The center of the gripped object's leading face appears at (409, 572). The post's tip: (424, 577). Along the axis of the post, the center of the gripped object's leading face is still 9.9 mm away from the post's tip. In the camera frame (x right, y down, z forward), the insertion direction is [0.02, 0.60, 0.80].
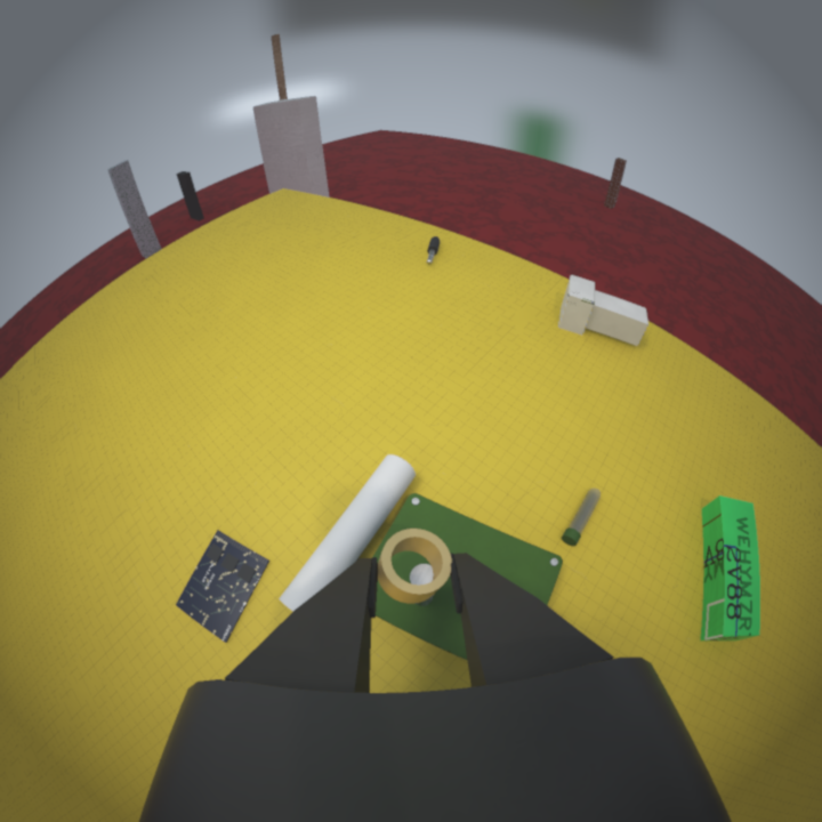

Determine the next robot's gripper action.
Swing the gripped object's rear end 12.2° to the left and 7.2° toward the bottom of the picture, pivoting on its bottom. Move the gripped object 5.4 mm to the right. Then slide it straight on.
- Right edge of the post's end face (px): (438, 577)
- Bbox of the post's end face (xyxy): [410, 563, 438, 590]
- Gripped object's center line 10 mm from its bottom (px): (415, 563)
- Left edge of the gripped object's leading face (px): (376, 570)
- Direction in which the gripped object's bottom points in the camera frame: [-0.20, 0.68, 0.70]
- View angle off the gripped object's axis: 21.7°
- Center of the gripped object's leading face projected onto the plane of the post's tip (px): (410, 577)
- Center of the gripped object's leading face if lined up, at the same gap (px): (424, 572)
